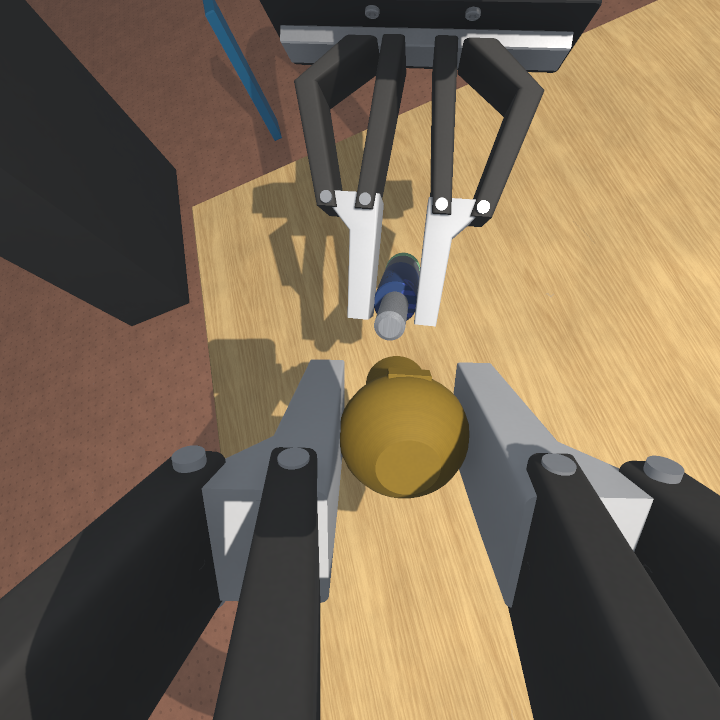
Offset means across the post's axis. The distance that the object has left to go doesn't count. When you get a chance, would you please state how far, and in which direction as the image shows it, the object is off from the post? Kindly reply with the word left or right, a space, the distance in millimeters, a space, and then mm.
right 5.5 mm
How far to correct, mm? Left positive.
5.5 mm
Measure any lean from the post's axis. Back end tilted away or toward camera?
toward
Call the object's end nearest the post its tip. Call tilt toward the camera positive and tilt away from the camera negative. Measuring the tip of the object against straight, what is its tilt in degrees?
-4°
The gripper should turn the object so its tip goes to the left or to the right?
So the tip goes to the right.
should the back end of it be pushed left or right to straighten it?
left
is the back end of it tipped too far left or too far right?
right
